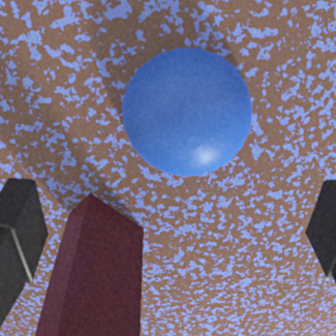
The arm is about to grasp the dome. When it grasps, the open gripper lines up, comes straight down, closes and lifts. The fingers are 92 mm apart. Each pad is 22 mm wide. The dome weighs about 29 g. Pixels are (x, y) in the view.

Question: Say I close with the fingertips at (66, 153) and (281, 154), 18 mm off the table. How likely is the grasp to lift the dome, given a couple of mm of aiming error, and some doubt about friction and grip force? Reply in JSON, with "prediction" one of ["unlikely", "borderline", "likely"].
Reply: {"prediction": "borderline"}
